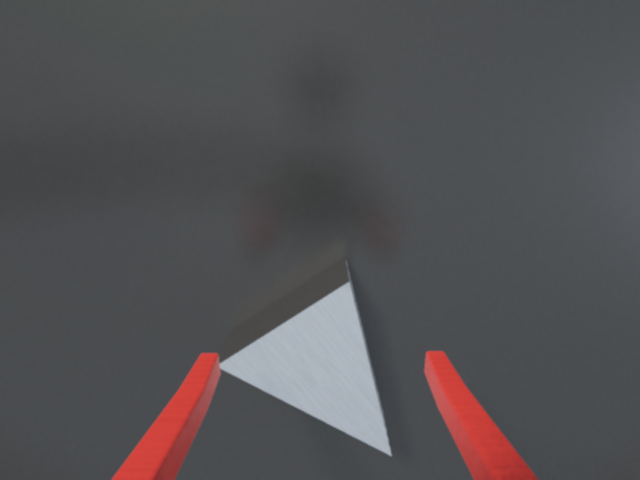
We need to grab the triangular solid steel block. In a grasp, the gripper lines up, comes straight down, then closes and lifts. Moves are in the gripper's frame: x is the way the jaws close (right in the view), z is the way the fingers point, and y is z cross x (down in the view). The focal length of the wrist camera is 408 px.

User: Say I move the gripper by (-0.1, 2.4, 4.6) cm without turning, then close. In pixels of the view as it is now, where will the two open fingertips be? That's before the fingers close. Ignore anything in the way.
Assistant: (242, 347) and (396, 345)

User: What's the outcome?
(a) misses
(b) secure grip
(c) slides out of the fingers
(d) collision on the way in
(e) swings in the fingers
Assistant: d
